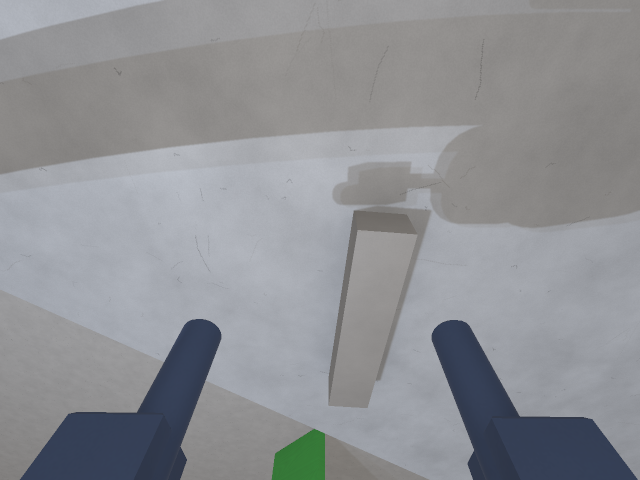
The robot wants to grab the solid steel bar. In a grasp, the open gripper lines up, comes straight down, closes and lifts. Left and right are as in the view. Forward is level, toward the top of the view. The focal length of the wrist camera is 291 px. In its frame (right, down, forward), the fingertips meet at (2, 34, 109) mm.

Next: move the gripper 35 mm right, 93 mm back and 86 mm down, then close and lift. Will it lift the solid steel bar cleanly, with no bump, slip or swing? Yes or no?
Yes
